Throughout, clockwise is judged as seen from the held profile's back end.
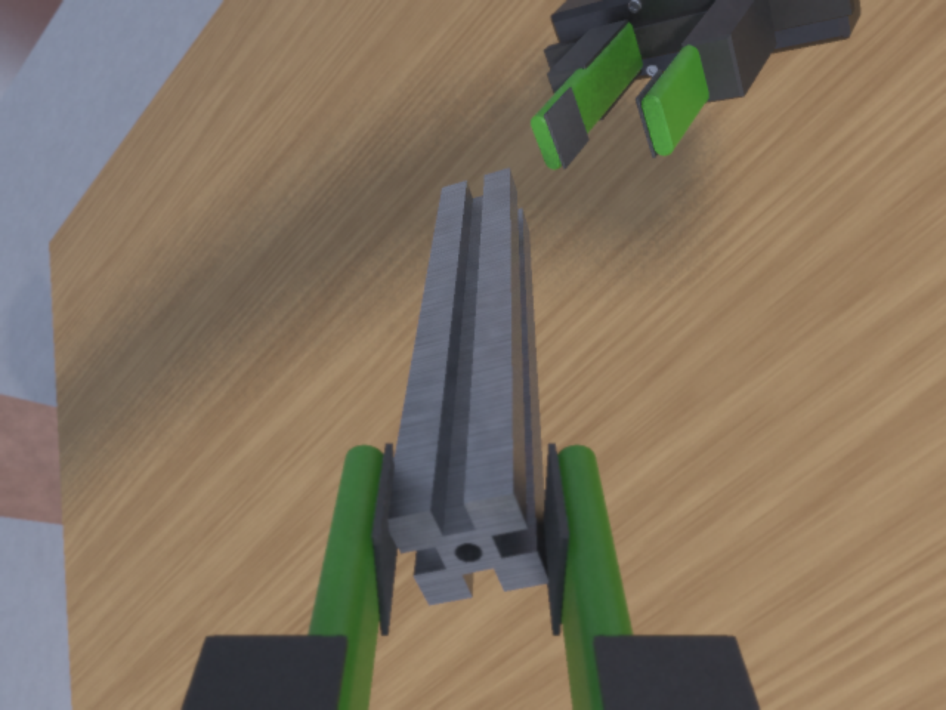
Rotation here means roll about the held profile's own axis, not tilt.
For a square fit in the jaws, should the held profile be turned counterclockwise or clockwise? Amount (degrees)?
Clockwise, 18°
